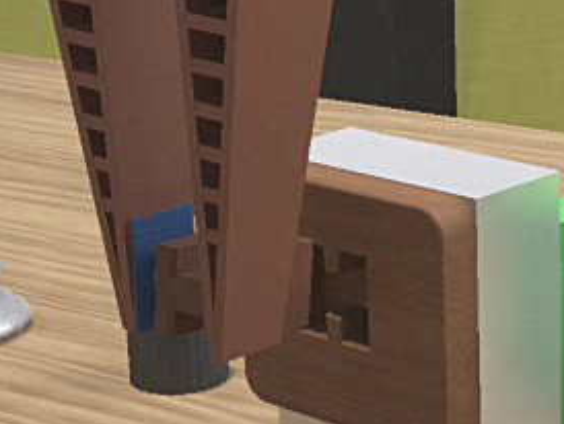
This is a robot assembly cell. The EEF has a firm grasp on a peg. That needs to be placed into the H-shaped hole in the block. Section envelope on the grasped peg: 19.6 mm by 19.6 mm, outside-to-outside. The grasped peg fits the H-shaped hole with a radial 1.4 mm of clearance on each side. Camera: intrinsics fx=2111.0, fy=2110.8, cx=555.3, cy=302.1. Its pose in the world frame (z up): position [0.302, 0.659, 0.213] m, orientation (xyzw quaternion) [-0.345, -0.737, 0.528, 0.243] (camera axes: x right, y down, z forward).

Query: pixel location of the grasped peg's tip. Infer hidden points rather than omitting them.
[279, 273]
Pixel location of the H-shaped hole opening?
[332, 295]
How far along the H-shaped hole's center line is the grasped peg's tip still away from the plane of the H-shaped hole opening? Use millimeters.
17 mm
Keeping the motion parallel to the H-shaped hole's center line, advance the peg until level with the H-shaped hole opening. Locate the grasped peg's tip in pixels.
[333, 255]
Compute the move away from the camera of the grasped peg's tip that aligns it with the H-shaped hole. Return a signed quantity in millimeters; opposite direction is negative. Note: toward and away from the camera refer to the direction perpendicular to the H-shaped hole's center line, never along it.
5
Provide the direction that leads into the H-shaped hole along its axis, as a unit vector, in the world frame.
[-1.00, -0.02, 0.00]
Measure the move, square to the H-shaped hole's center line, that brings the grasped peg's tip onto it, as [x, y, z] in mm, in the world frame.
[0.0, -1.2, -10.0]
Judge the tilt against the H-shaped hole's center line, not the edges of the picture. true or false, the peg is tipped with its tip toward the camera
false
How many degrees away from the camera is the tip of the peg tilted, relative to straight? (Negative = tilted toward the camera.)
11°
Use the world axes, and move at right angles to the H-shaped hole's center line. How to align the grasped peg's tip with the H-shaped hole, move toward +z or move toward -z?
-z
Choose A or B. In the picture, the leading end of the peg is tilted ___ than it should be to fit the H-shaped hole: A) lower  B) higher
A
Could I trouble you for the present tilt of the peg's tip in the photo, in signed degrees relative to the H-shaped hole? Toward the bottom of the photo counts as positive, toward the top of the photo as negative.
+2°
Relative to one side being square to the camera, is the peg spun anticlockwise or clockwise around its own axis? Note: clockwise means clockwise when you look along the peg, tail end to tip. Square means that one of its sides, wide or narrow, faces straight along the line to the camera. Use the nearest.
Clockwise
